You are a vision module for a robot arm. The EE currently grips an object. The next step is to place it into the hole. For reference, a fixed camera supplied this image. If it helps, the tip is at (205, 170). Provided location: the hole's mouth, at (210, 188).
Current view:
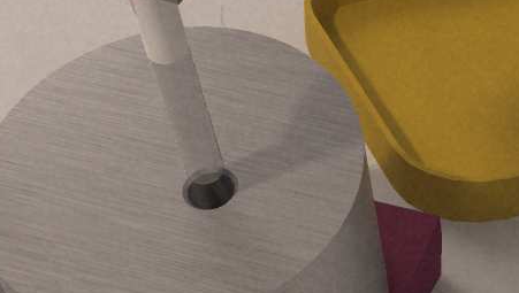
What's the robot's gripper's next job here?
It's lined up and straight, so guide it straight in.
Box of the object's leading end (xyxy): [188, 157, 223, 184]
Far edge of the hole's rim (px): (205, 171)
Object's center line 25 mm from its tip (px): (186, 107)
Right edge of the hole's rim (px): (233, 181)
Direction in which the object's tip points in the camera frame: [0.07, 0.61, 0.79]
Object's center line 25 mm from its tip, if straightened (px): (186, 107)
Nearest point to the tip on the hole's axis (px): (205, 171)
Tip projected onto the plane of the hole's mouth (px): (210, 187)
